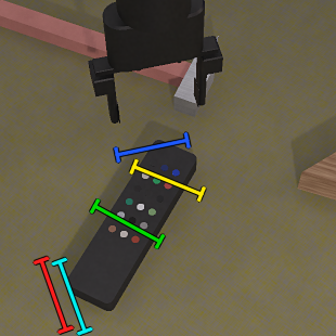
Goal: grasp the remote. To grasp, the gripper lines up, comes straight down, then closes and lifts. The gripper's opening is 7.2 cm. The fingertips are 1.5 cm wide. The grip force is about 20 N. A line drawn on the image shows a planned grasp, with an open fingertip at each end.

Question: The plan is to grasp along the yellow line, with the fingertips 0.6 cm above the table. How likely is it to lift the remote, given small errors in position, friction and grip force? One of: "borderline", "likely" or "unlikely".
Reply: likely
